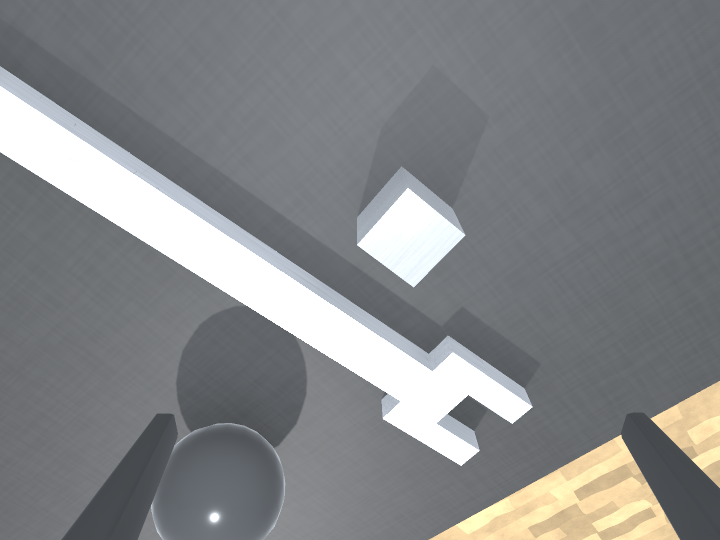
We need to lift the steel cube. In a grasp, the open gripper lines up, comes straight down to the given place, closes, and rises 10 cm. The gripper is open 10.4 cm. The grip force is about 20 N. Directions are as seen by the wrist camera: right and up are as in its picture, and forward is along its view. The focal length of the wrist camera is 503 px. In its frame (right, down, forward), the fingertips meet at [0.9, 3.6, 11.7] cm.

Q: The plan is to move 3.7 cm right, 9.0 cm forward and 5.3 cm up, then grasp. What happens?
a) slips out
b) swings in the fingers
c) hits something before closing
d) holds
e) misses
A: d
